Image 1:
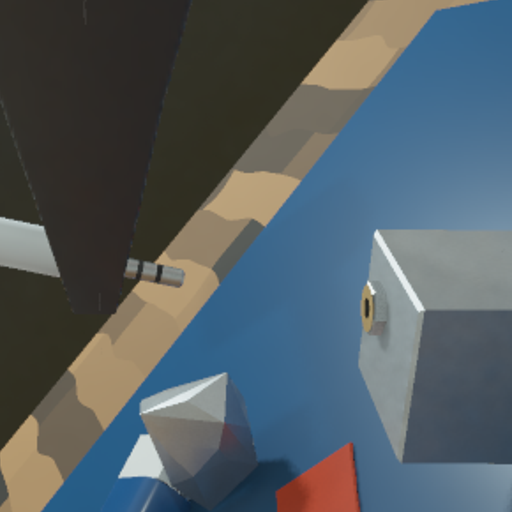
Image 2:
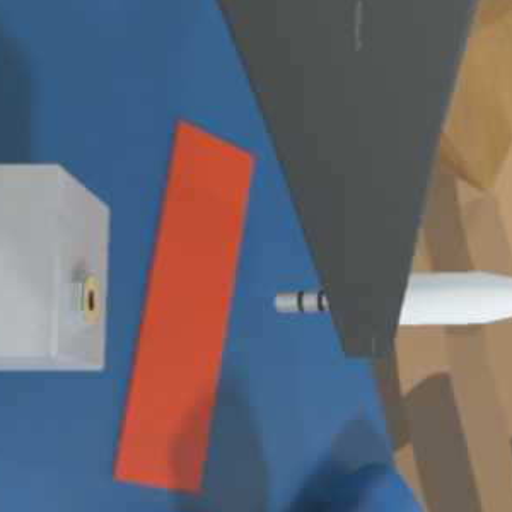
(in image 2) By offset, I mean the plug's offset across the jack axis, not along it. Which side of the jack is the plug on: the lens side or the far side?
the lens side

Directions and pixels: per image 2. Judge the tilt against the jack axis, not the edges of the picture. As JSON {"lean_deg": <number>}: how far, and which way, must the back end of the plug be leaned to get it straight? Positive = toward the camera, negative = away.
{"lean_deg": -12}
